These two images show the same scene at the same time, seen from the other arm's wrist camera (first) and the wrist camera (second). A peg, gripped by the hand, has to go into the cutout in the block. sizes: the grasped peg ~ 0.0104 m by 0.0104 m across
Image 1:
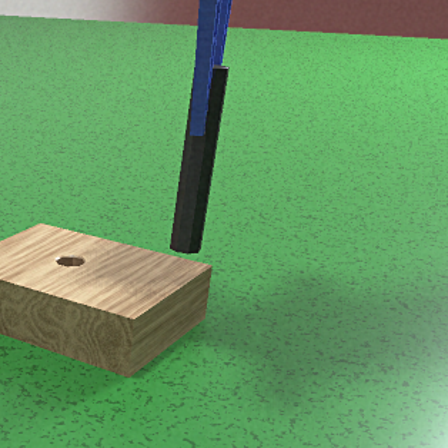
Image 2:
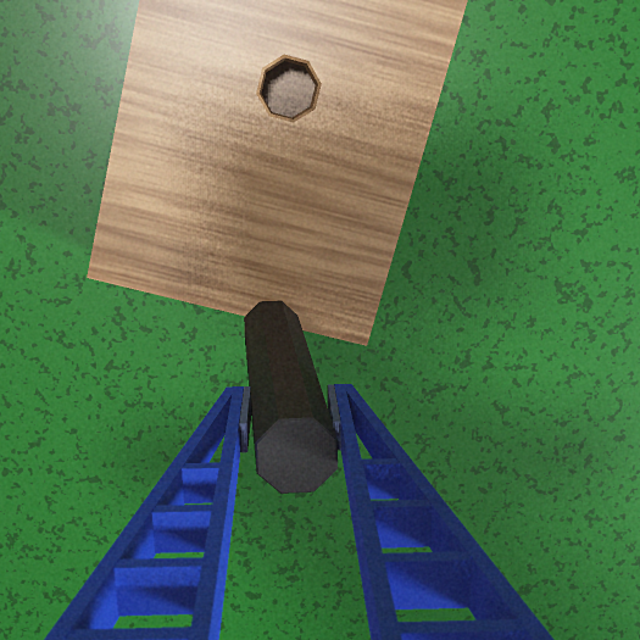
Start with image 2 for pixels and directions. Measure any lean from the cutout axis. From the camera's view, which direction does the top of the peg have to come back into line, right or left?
Left

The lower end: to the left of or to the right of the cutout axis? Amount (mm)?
Left, 3.5 mm

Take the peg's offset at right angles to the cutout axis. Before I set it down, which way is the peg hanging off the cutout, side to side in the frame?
Left

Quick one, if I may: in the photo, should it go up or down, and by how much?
Up, 44.3 mm

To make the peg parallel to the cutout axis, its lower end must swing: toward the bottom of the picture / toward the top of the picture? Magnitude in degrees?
Down, 1°
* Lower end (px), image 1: x=185, y=249
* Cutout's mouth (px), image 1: x=70, y=260
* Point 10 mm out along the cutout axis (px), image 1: x=71, y=235
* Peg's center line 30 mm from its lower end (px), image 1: x=197, y=162
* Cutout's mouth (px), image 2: x=288, y=88
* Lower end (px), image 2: x=271, y=326
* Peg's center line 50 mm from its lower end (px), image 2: x=291, y=426
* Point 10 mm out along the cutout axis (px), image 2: x=289, y=88
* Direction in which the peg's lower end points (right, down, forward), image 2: [-0.08, -0.30, 0.95]
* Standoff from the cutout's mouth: 12.2 mm
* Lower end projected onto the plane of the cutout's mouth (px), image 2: x=271, y=311
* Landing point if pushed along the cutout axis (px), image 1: x=181, y=281

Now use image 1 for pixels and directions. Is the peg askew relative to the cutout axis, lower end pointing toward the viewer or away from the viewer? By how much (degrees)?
Toward, 3°

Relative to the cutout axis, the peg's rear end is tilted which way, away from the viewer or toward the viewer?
Away

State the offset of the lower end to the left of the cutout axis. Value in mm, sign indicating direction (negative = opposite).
-41.9

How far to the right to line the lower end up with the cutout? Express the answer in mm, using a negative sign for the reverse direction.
-41.9
